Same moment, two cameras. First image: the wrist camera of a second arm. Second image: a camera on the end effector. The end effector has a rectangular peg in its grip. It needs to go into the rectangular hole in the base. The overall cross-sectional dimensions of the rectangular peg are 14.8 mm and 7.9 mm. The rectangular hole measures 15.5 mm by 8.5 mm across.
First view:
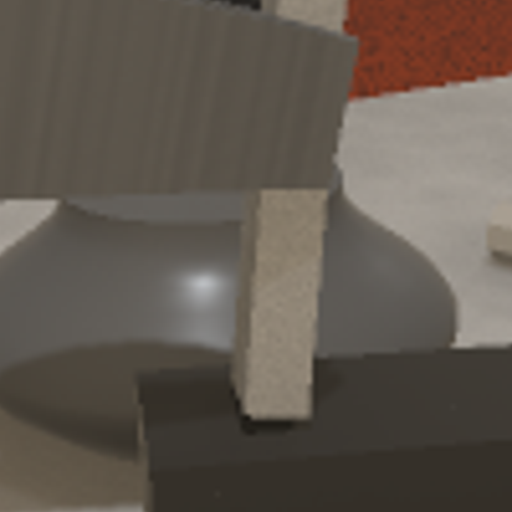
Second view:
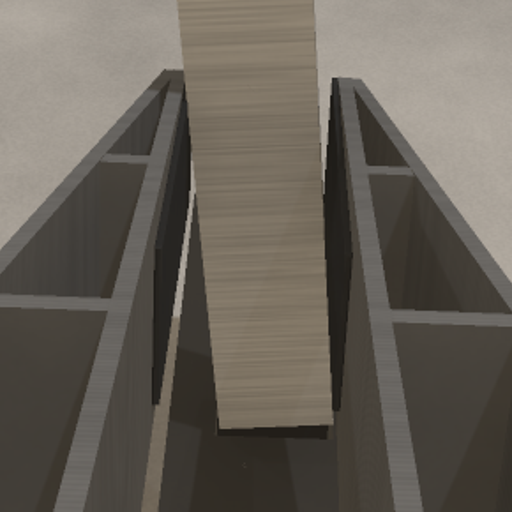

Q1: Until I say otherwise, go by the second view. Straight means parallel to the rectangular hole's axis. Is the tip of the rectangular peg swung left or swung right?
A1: It's swung right.

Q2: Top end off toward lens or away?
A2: away

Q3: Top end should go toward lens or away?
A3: toward
